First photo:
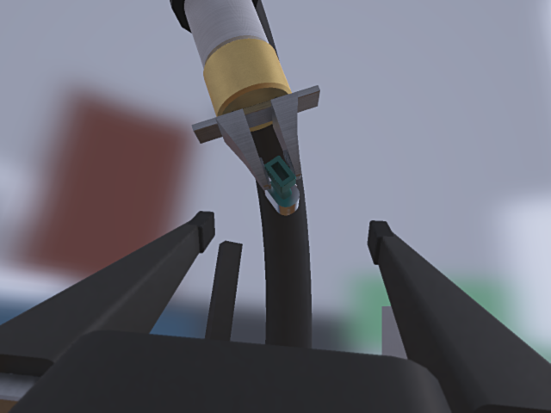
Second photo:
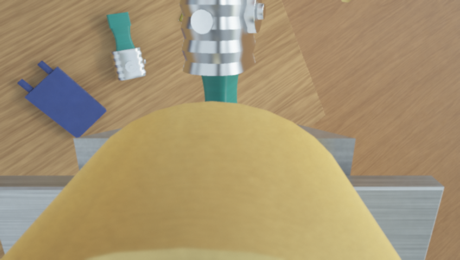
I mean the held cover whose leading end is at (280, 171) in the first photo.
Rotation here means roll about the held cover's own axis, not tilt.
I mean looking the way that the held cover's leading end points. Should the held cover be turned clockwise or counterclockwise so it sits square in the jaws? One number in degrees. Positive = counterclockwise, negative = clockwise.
17

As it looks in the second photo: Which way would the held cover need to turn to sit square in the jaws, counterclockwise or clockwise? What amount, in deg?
Counterclockwise, 17°

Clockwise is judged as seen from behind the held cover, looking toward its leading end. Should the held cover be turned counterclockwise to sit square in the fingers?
Yes

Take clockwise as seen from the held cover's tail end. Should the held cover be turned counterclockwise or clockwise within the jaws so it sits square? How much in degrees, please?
Counterclockwise, 17°
